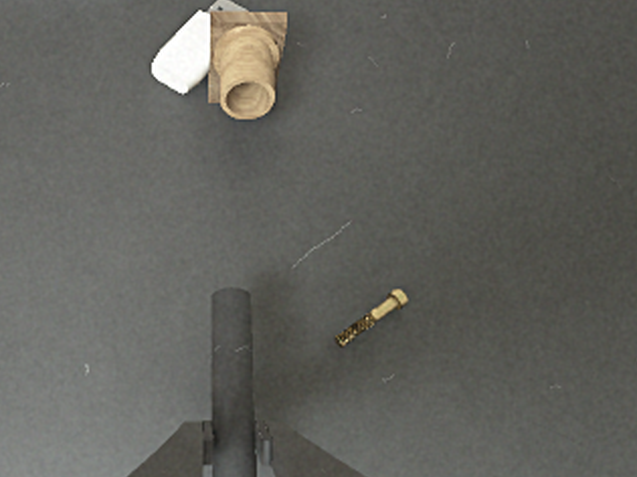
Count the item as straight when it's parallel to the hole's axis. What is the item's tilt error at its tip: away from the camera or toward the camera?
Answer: The tip is off by 3.3° away from the camera.
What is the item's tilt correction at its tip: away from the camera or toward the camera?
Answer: The tip needs 3.3° toward the camera.
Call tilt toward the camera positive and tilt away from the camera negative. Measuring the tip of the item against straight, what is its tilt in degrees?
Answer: -3.3°
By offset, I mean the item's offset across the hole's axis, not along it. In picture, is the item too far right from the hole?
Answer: No
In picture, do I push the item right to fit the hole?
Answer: Yes
